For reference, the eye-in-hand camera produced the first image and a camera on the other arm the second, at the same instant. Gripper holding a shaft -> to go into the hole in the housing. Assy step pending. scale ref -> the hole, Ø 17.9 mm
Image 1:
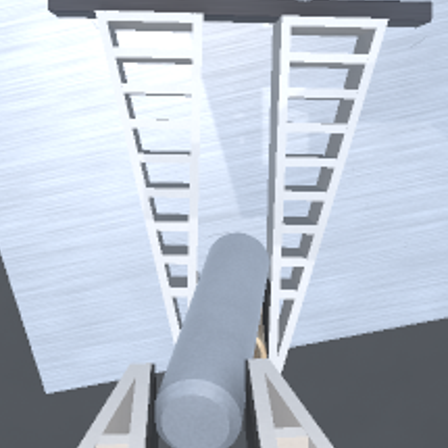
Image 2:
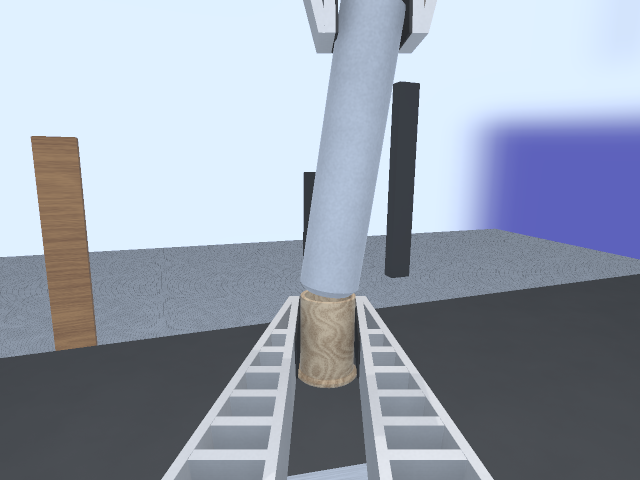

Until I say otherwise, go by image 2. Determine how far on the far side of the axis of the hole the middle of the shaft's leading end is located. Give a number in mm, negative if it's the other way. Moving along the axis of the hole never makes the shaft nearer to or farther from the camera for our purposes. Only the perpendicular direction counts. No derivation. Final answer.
-37.8
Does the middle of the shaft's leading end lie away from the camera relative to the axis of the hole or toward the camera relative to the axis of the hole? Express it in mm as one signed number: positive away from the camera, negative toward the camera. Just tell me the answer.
-37.8
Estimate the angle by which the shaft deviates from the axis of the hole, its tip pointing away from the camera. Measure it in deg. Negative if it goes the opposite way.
0.9
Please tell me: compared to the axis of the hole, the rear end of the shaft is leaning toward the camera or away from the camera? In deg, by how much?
Toward, 0.9 degrees
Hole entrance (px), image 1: (231, 357)
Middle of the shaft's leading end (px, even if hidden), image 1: (238, 259)
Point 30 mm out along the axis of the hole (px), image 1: (233, 416)
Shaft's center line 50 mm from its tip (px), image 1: (214, 350)
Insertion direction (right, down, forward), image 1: [0.00, -0.38, 0.92]
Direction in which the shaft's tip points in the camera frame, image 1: [0.13, -0.36, 0.92]
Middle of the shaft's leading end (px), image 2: (328, 290)
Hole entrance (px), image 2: (328, 295)
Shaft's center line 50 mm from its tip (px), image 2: (356, 109)
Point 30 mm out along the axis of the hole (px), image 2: (329, 216)
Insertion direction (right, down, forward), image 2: [-0.02, 0.99, 0.15]
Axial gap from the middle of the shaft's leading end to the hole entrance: 12.5 mm
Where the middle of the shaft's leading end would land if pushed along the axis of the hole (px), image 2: (327, 332)
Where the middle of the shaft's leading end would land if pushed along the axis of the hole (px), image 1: (237, 240)
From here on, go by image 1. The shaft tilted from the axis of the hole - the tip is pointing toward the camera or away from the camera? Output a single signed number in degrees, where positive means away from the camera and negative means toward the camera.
1.6
